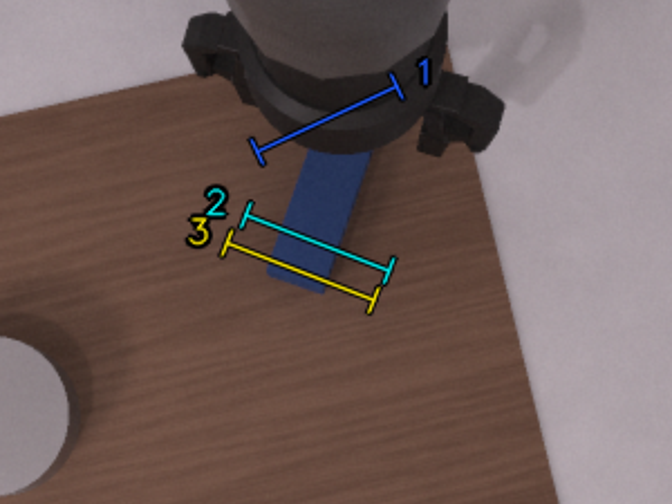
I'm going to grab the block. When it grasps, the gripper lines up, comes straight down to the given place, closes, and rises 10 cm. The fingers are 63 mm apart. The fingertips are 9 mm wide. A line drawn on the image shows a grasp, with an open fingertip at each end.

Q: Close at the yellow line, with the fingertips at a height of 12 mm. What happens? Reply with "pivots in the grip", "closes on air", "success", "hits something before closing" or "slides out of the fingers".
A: success
